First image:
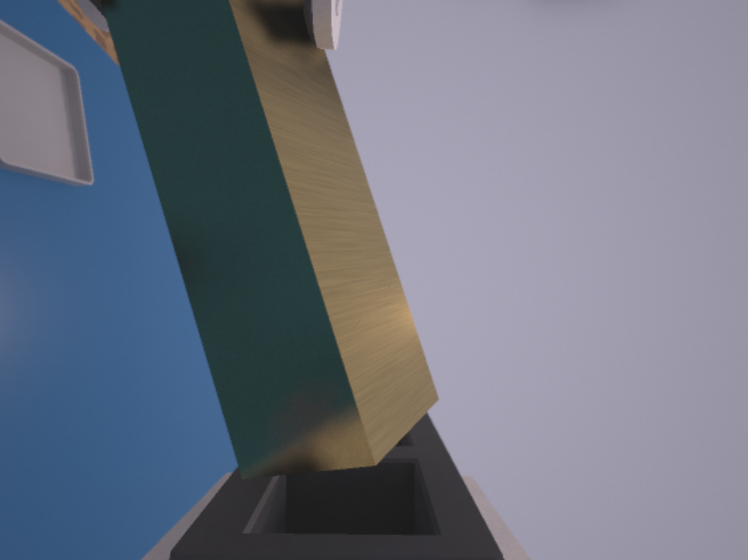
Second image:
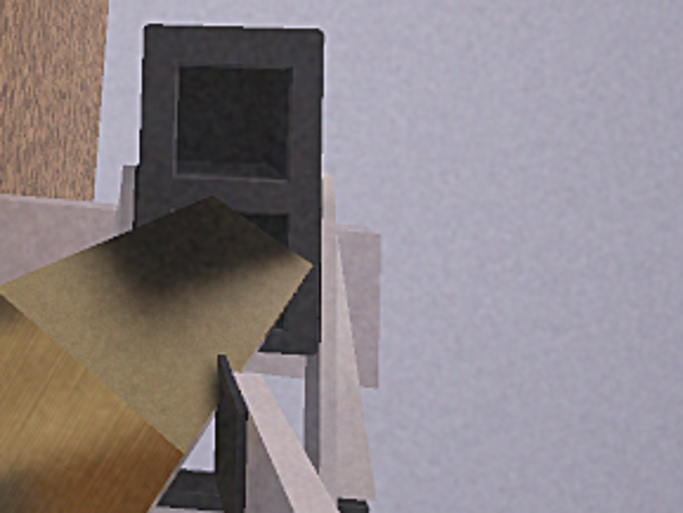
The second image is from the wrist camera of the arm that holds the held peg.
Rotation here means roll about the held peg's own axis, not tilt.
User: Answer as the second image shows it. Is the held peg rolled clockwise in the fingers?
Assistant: yes
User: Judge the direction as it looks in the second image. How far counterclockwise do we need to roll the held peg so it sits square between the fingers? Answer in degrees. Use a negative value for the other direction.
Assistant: 30
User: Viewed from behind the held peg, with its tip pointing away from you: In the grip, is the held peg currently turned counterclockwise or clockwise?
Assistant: clockwise
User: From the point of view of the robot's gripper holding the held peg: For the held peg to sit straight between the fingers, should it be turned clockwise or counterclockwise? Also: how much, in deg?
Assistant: 30° counterclockwise
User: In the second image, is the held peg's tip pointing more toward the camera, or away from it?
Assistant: away
